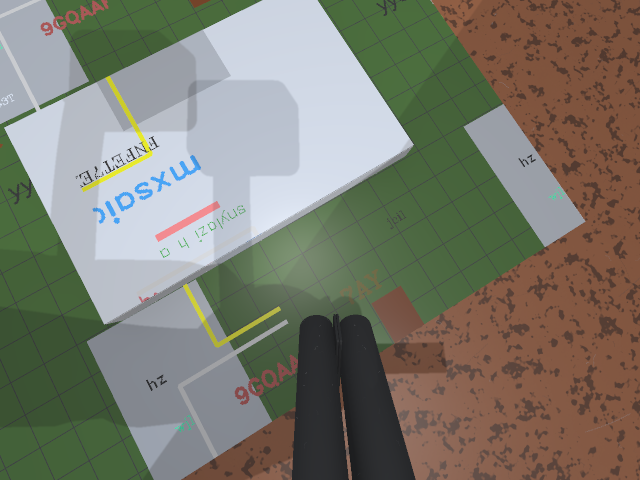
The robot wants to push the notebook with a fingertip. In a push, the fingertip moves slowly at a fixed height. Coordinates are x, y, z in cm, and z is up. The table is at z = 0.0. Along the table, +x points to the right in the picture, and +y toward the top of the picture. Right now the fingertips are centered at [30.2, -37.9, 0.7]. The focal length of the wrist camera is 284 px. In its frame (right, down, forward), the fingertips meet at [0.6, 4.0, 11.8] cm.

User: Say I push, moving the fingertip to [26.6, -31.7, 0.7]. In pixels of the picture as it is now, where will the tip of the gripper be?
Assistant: [253, 192]

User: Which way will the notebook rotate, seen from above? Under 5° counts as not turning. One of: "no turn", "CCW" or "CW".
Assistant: no turn

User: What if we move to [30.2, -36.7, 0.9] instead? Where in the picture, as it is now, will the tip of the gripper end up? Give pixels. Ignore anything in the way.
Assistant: [335, 309]
